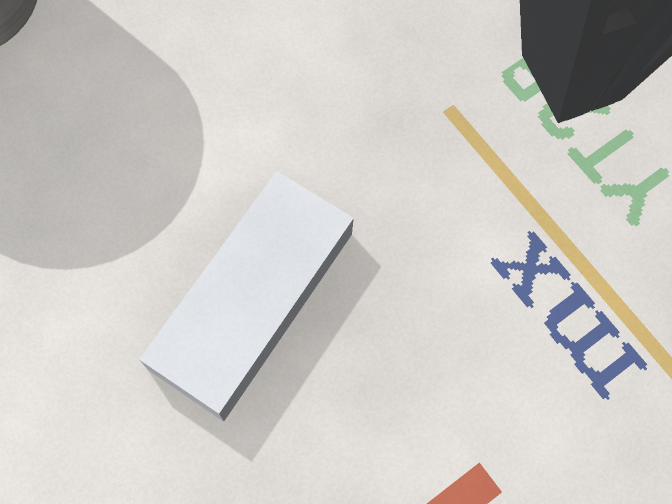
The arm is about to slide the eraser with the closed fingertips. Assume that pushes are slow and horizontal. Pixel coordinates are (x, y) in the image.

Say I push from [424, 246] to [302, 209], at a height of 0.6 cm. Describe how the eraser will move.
It slides, and turns counterclockwise by about 25° (seen from above).
